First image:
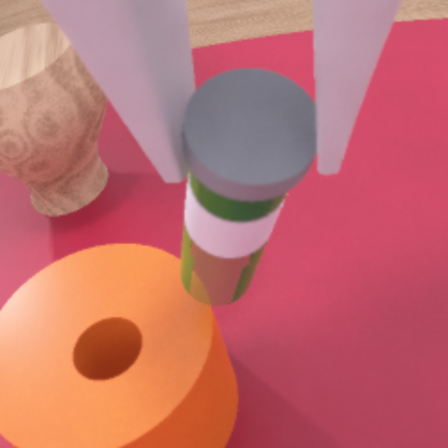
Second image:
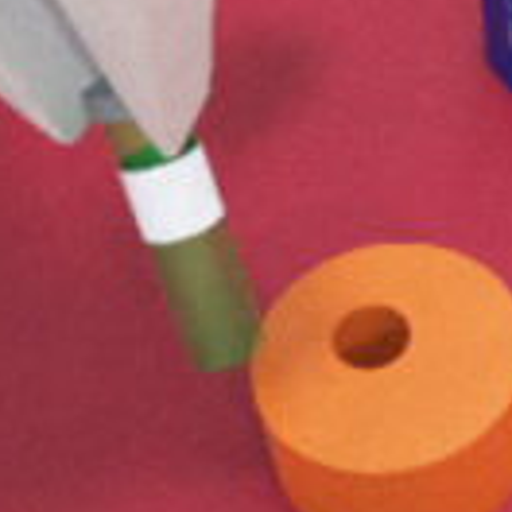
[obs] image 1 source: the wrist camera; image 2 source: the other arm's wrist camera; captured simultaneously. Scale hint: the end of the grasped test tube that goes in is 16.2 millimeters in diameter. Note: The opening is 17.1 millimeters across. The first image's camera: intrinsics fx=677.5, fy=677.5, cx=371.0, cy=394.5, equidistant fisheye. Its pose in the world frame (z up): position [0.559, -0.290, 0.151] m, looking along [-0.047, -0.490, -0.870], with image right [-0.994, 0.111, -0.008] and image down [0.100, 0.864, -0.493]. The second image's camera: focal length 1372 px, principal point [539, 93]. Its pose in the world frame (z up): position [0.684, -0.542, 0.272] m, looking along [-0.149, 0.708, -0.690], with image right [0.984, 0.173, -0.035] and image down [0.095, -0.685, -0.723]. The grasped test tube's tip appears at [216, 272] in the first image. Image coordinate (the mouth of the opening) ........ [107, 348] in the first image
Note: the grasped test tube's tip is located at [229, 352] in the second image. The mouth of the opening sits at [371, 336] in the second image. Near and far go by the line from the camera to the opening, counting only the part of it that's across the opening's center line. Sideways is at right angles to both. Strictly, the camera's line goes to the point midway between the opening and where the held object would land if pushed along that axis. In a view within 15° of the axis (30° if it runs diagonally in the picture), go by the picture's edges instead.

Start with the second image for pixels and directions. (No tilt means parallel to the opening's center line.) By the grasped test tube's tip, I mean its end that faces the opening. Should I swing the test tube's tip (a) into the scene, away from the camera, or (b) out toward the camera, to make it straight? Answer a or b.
a
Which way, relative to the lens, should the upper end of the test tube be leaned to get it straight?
Toward the lens
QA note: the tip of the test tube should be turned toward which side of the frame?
Left
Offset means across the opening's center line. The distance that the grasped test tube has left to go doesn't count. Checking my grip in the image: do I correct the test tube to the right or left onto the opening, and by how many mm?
Right, 29.2 mm
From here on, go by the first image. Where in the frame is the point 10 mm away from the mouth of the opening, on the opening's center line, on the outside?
[92, 322]
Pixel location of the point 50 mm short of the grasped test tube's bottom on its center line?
[242, 164]
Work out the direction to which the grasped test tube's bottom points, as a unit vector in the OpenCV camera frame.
[-0.29, 0.16, 0.94]
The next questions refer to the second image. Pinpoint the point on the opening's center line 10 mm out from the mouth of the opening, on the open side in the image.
[365, 308]
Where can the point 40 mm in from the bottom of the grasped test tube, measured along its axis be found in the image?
[168, 180]
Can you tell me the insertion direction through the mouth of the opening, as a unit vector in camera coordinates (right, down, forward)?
[0.03, 0.72, 0.69]
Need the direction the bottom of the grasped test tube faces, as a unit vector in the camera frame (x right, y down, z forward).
[0.23, 0.92, 0.33]
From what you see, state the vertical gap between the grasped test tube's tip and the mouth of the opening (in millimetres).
6.1 mm
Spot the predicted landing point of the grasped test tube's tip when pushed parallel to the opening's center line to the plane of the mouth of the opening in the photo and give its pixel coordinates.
[235, 369]
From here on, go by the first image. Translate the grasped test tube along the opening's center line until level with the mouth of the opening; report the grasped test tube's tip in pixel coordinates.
[221, 289]
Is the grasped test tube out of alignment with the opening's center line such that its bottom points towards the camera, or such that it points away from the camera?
away
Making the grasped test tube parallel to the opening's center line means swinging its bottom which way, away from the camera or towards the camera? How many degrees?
towards, 25°
